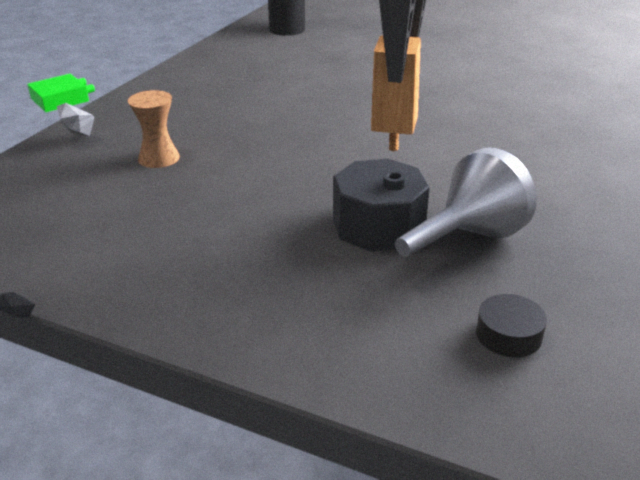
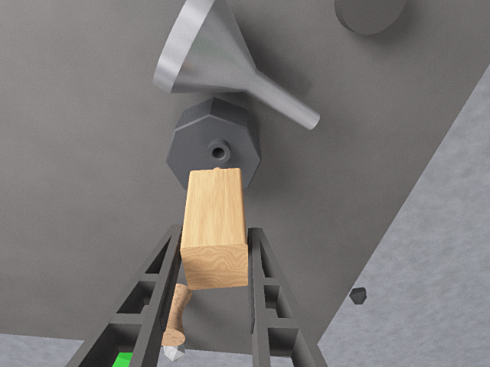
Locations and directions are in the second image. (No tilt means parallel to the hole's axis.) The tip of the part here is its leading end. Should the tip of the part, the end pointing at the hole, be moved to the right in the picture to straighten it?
Yes
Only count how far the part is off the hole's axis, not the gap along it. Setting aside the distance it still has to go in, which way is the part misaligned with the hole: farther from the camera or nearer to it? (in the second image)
Farther
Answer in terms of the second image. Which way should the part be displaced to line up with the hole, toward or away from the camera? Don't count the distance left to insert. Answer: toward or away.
toward
